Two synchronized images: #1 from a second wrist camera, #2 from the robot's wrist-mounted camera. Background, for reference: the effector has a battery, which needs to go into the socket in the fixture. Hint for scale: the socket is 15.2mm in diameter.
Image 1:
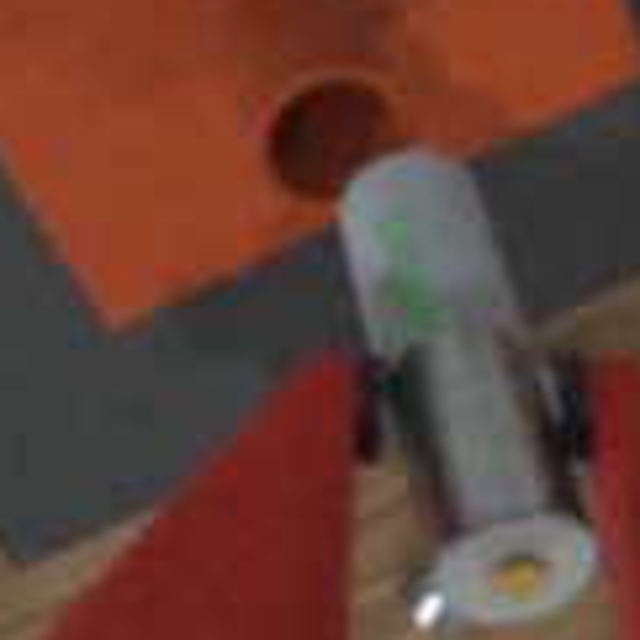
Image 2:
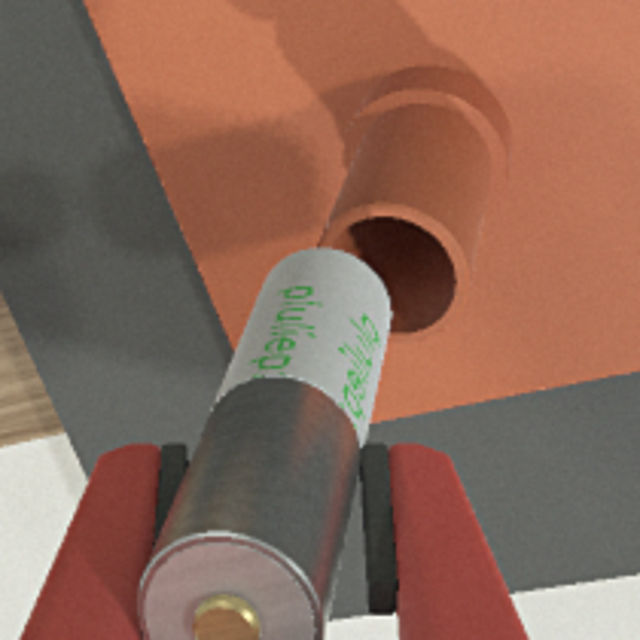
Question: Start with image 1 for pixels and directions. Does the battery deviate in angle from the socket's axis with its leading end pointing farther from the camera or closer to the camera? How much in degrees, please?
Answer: 3.8 degrees closer
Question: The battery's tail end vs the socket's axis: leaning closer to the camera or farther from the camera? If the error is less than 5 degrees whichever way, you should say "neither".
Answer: neither
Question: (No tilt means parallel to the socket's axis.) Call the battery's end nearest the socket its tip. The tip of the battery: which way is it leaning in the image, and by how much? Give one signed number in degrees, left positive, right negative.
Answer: -4.8°
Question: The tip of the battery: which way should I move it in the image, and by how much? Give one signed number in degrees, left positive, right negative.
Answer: 4.8°
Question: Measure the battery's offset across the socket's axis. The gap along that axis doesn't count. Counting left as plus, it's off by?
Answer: -4 mm
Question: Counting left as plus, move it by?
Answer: 4 mm
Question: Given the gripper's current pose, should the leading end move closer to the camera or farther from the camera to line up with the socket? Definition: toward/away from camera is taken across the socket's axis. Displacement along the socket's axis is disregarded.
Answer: Closer
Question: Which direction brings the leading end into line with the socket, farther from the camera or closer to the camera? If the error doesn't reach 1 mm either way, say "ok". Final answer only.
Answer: Closer
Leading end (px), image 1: [408, 204]
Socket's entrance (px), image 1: [335, 141]
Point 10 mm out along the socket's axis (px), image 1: [355, 190]
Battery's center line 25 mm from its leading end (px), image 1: [457, 368]
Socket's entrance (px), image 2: [390, 275]
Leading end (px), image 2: [325, 308]
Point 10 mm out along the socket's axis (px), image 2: [375, 323]
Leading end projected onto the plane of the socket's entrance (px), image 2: [345, 255]
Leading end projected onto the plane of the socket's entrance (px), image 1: [384, 150]
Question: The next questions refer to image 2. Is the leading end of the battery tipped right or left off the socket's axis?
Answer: Left
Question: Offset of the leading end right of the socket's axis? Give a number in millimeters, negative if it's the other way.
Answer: -6
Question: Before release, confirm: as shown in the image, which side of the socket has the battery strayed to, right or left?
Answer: Left
